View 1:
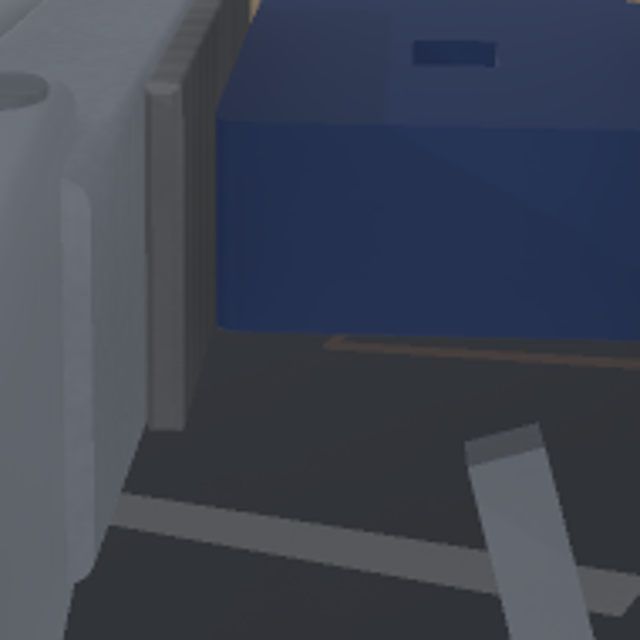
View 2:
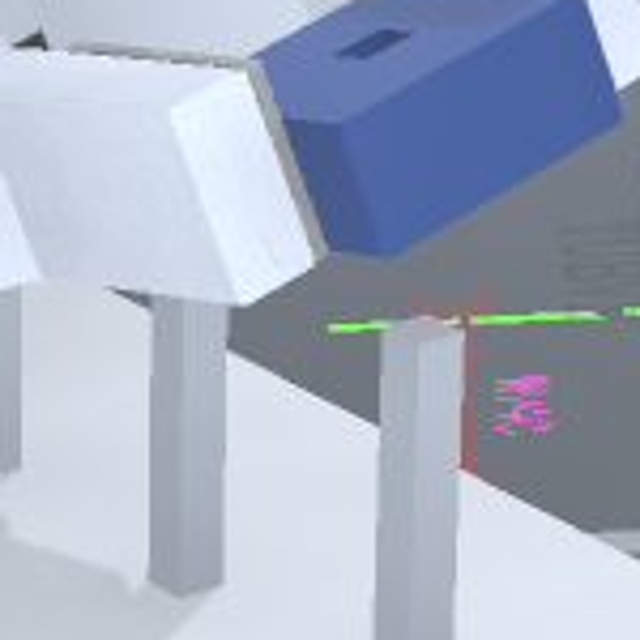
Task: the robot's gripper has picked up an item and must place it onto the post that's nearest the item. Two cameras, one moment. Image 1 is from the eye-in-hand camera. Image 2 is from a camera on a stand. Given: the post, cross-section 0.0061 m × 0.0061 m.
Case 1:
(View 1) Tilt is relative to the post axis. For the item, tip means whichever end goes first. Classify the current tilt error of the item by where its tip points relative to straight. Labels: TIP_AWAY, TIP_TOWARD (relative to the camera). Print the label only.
TIP_AWAY
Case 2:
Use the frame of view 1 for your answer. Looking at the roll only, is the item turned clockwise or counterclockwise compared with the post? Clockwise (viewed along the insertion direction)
Clockwise
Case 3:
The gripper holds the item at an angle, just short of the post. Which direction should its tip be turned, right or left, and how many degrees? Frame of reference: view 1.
Right, 15 degrees
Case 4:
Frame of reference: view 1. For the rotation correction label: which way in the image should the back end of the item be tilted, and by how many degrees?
Left, 15°
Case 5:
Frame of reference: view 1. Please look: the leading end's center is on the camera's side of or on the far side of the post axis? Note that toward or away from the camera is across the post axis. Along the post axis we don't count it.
Camera's side
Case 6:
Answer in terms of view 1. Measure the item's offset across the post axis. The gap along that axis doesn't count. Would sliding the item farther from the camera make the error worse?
No
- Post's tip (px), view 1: [503, 444]
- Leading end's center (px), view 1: [451, 238]
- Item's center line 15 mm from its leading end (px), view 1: [455, 52]
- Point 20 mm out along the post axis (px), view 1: [439, 192]
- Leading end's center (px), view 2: [419, 176]
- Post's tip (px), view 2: [423, 329]
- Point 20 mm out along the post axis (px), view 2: [429, 147]
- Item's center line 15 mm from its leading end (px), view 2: [373, 44]
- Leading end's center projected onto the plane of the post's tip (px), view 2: [415, 325]
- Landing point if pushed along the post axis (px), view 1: [504, 450]
